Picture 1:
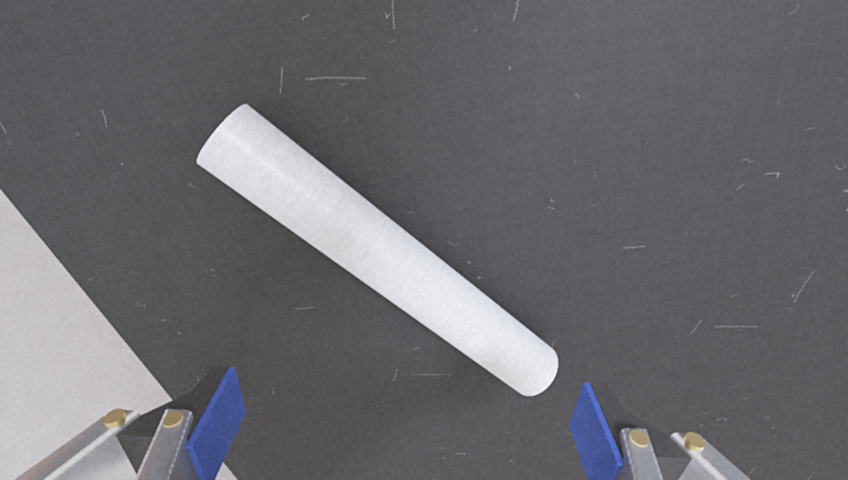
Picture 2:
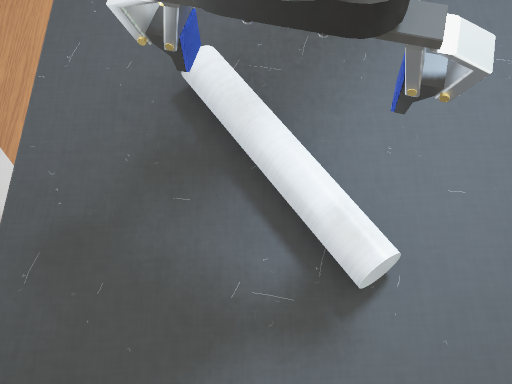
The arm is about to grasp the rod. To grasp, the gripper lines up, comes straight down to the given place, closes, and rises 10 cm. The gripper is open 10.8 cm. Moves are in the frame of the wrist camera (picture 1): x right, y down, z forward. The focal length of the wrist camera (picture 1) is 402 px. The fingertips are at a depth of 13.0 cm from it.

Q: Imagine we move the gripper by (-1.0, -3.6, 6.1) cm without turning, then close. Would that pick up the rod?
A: No.
